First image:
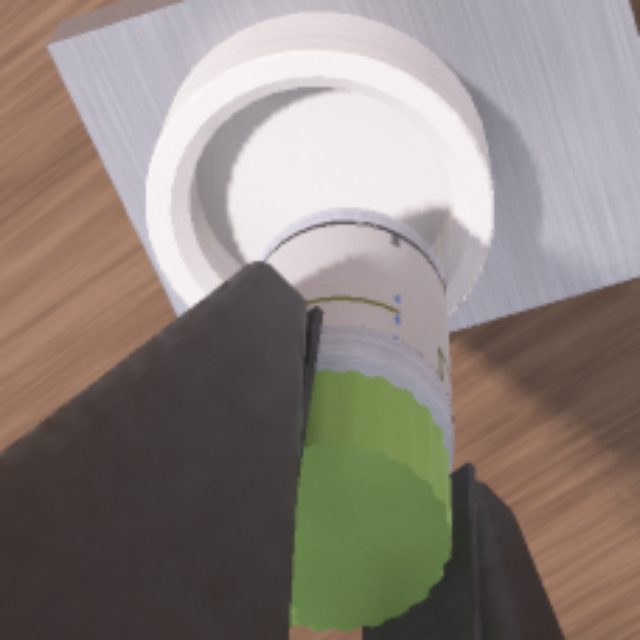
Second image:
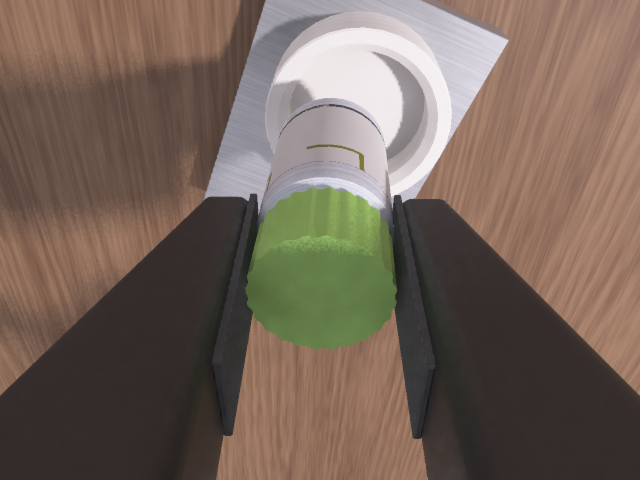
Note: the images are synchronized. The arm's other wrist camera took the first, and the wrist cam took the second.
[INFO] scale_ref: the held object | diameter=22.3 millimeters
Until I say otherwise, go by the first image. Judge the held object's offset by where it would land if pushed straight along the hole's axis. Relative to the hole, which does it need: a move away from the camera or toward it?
toward

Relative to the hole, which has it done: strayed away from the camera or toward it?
away
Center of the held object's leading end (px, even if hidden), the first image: [350, 286]
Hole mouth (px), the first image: [321, 217]
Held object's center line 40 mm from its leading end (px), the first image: [336, 490]
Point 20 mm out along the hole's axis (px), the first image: [312, 297]
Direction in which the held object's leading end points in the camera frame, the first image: [-0.06, -0.50, 0.86]
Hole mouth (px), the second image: [357, 125]
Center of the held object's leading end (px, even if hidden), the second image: [331, 145]
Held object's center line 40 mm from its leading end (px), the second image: [323, 263]
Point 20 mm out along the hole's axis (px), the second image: [358, 167]
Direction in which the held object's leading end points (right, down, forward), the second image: [0.05, -0.59, 0.81]
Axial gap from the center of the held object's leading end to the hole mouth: 10.0 mm
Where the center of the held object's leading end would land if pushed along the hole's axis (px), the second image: [332, 125]
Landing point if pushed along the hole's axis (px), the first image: [353, 247]

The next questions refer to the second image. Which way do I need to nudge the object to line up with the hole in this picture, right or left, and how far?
Right, 5.5 mm

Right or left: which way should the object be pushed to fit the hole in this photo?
It should be pushed to the right.
